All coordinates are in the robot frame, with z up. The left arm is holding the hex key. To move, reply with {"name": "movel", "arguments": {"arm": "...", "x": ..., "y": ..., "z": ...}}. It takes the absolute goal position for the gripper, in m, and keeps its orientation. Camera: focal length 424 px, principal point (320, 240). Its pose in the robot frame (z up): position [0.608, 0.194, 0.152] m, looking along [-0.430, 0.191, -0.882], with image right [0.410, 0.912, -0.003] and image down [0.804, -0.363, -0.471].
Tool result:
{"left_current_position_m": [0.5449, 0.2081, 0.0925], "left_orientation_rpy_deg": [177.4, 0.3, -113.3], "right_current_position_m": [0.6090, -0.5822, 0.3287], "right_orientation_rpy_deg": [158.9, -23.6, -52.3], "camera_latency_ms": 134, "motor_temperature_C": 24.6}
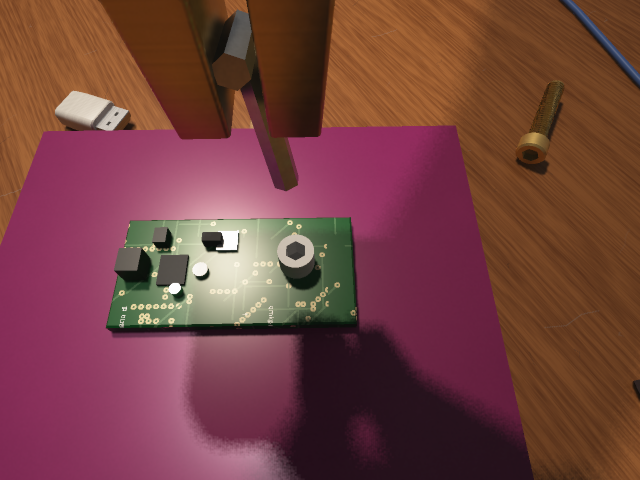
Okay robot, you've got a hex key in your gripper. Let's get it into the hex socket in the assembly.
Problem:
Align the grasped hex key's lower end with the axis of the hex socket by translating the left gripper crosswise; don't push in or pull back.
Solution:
{"name": "movel", "arguments": {"arm": "left", "x": 0.5444, "y": 0.2083, "z": 0.0925}}
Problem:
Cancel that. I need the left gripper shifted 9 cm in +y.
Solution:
{"name": "movel", "arguments": {"arm": "left", "x": 0.5449, "y": 0.2981, "z": 0.0925}}
